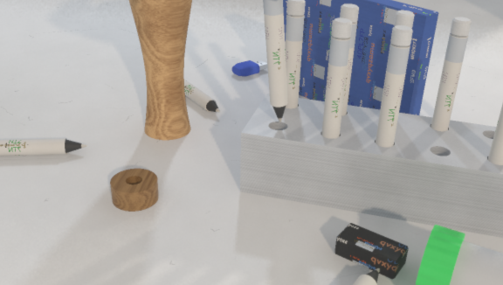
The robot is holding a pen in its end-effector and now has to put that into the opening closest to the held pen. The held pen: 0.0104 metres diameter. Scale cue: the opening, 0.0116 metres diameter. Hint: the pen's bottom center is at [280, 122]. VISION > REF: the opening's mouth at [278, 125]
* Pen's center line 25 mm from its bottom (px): [277, 83]
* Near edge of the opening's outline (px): [277, 130]
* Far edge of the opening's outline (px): [278, 121]
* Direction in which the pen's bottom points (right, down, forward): [0.04, 0.84, 0.53]
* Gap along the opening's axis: 2 mm
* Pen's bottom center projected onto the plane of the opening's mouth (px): [280, 125]
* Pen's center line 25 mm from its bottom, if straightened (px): [282, 82]
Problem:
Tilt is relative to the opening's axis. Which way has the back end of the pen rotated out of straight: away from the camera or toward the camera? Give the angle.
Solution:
Toward the camera, 3°
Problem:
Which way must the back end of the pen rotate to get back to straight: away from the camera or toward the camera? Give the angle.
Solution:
Away from the camera, 3°
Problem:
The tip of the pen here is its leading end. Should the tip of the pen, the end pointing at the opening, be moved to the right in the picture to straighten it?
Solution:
No
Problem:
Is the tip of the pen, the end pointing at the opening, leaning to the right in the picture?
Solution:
Yes
